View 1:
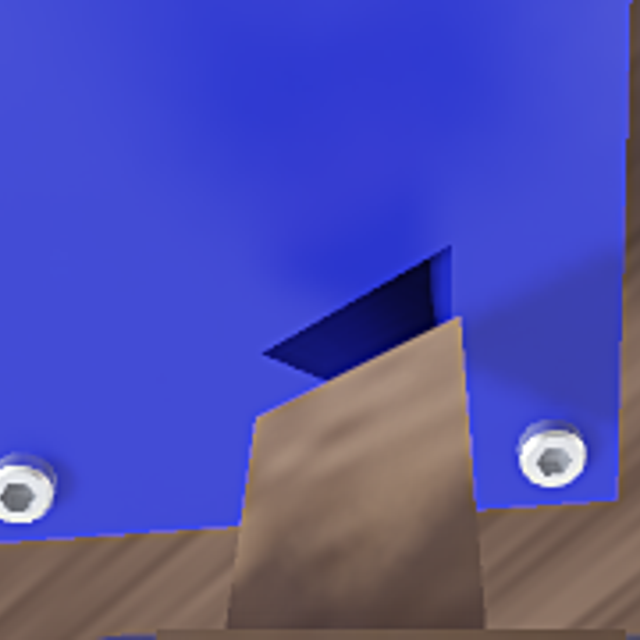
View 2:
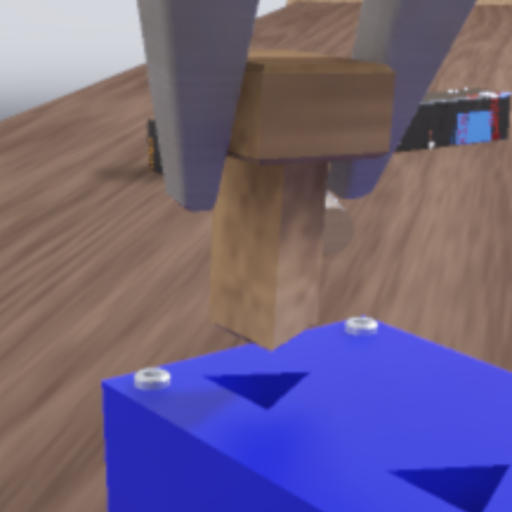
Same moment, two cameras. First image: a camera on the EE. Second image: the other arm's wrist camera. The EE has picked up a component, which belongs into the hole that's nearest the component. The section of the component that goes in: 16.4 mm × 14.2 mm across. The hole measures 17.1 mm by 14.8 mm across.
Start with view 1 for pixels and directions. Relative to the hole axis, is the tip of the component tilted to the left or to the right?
right
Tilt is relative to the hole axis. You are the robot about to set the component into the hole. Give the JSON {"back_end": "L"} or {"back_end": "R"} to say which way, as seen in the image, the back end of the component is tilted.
{"back_end": "L"}
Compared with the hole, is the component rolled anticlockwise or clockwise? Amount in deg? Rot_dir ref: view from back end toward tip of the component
clockwise, 1.1 degrees
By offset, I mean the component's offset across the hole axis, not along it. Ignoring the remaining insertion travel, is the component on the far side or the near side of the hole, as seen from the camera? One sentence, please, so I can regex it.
It is on the near side.
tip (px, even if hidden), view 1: [391, 408]
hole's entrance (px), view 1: [388, 345]
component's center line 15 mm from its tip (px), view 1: [391, 587]
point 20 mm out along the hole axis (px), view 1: [409, 559]
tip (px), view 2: [265, 336]
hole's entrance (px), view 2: [260, 385]
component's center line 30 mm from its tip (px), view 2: [277, 129]
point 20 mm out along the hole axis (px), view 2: [260, 255]
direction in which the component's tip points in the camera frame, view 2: [-0.06, 0.95, 0.31]
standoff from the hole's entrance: 7.9 mm
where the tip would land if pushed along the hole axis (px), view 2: [265, 386]
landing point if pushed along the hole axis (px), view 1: [384, 335]
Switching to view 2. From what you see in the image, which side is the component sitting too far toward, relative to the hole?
The right
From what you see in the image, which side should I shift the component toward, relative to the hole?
The left
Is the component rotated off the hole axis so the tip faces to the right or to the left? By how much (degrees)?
left, 3.1 degrees
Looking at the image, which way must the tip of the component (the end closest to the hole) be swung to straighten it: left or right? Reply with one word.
right
